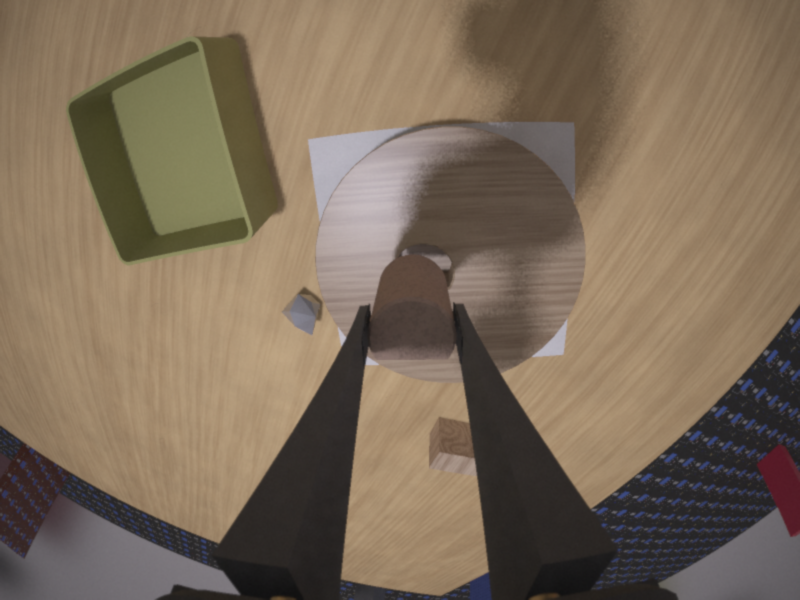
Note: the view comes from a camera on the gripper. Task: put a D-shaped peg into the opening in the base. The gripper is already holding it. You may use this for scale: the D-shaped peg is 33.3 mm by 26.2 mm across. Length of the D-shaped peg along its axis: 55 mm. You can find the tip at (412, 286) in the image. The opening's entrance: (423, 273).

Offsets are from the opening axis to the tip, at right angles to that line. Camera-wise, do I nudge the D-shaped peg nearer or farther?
farther
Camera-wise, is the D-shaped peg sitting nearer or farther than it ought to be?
nearer
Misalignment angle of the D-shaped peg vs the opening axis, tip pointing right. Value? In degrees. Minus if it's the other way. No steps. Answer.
-2.3
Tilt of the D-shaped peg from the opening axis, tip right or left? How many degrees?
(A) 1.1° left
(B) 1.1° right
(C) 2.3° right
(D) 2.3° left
D
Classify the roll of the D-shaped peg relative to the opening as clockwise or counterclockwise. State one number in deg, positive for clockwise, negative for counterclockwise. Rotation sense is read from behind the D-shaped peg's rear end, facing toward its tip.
3.7
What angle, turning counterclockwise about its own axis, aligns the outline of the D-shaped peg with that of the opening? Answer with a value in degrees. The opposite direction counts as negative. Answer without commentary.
3.7
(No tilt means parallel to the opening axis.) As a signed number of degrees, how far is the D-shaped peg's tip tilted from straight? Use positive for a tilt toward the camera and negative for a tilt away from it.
-2.0°
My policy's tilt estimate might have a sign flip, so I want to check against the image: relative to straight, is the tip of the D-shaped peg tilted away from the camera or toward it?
The tip is tilted away from the camera.
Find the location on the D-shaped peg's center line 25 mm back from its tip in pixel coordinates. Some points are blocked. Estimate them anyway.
(412, 306)
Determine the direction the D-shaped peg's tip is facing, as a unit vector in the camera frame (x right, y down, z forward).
[0.03, -0.39, 0.92]
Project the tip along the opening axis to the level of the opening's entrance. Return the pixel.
(415, 266)
